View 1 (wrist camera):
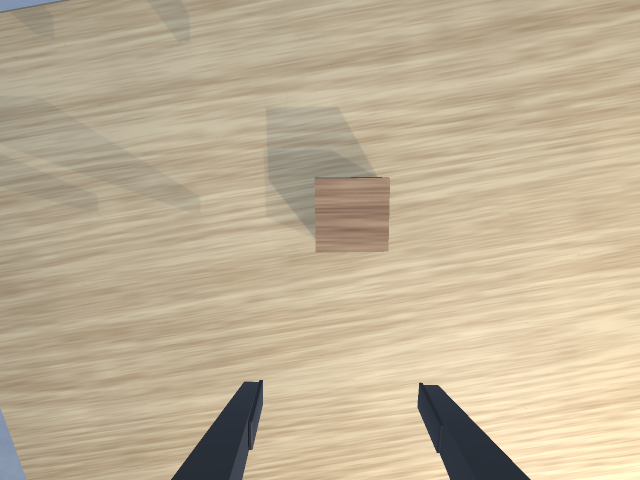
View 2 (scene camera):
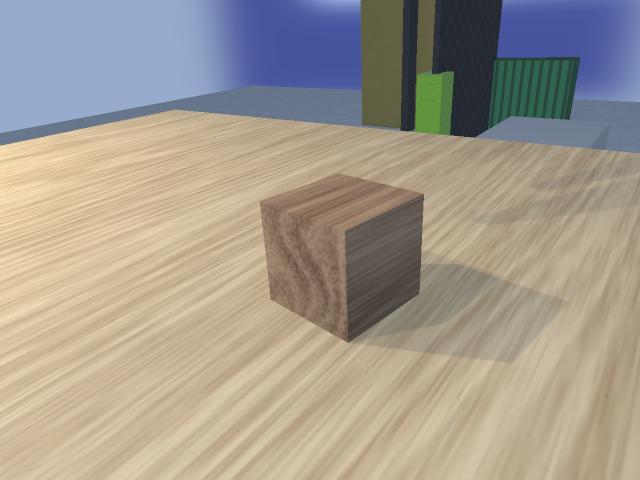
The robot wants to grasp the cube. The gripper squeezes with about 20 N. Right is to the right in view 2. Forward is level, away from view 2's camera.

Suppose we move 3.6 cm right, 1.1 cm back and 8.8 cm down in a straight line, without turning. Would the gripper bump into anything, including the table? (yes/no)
no
